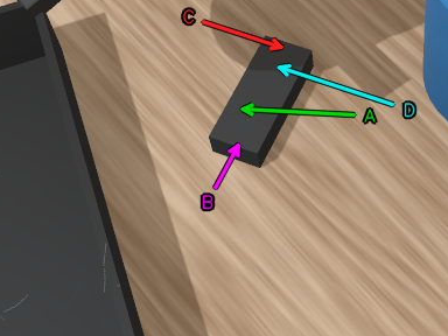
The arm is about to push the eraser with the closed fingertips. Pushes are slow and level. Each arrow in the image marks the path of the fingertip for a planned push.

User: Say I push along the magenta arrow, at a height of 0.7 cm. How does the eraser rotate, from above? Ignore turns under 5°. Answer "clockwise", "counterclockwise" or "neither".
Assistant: neither
